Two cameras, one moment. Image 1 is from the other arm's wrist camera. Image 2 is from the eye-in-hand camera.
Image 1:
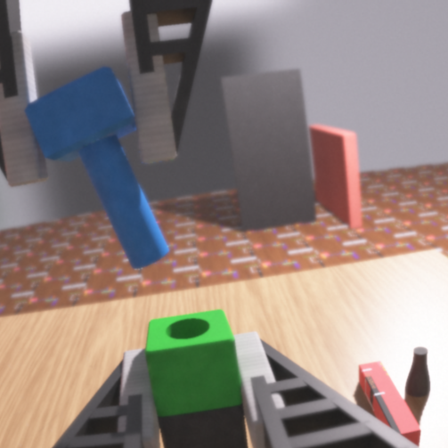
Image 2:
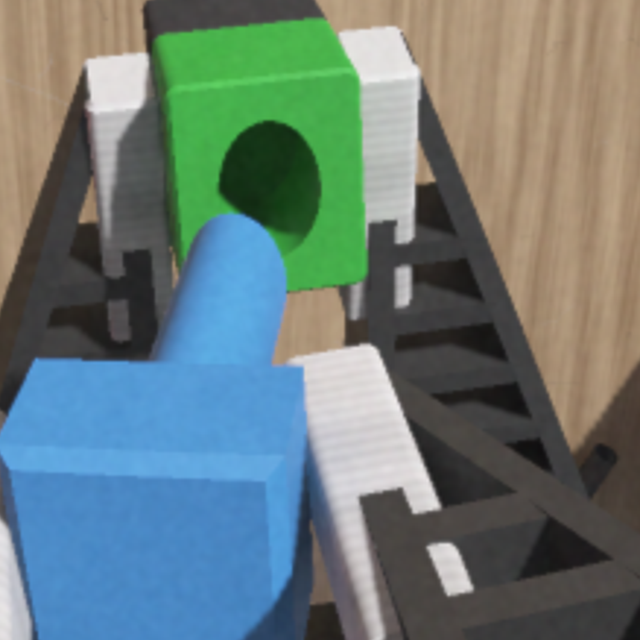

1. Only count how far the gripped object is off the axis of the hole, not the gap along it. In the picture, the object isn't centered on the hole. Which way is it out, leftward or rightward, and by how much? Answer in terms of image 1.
Leftward, 4.8 mm
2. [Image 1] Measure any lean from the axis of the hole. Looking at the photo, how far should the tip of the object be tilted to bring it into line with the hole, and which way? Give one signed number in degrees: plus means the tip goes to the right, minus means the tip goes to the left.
-15.9°
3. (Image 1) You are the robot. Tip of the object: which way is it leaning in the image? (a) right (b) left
a
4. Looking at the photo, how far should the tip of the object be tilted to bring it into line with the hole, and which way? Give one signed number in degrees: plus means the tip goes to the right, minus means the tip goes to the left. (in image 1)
-15.9°
